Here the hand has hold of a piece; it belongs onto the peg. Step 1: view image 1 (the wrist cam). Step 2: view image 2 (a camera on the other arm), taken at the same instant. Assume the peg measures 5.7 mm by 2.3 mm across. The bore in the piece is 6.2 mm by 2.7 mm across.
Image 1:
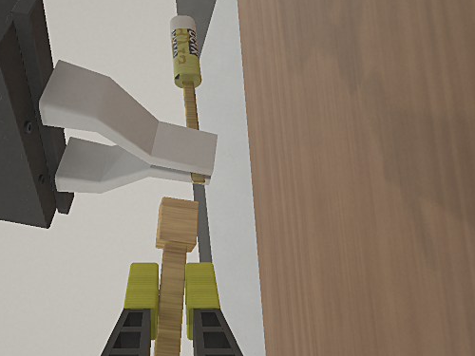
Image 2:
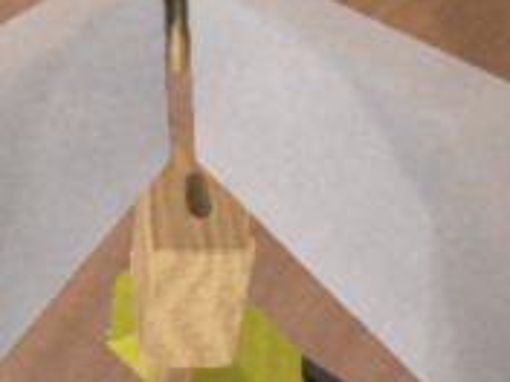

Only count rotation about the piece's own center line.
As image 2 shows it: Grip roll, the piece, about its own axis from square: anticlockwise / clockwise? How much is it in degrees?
10° anticlockwise

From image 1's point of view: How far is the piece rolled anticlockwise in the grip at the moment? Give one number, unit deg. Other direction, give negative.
-10

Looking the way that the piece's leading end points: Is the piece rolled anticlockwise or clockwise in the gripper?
clockwise
